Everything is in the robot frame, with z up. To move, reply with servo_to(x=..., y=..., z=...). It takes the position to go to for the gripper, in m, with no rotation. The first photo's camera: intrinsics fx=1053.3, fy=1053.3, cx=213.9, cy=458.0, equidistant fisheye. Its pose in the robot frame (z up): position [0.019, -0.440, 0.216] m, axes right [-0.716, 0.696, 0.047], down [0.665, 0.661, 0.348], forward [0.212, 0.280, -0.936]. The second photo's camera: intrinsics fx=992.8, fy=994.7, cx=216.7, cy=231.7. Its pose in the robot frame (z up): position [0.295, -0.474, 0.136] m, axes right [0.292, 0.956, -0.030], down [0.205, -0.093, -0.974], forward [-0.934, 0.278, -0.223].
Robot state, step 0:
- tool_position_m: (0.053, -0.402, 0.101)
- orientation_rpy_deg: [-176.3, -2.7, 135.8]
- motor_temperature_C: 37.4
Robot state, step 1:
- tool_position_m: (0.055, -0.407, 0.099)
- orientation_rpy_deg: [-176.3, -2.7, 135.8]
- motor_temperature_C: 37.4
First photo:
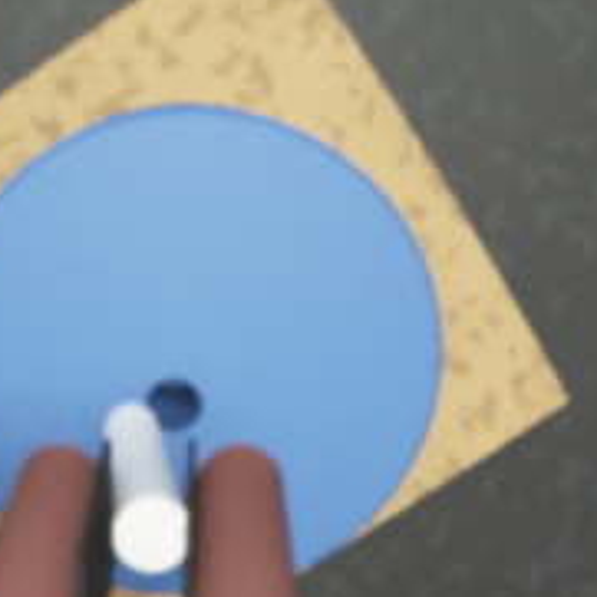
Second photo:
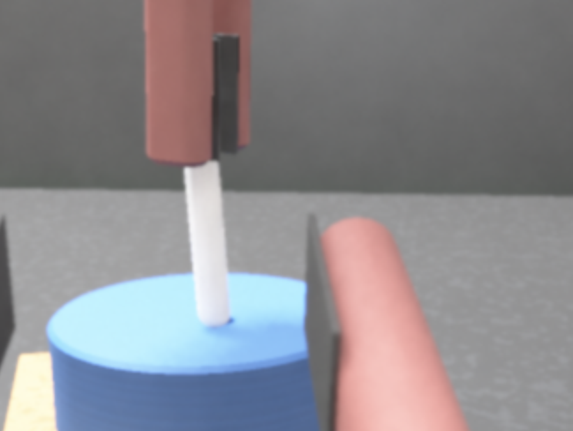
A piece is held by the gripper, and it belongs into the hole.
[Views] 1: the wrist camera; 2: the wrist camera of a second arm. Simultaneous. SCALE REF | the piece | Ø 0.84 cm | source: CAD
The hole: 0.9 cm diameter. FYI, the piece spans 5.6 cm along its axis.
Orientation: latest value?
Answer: [-176.3, -2.7, 135.8]
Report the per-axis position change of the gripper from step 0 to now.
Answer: (0.002, -0.005, -0.002)
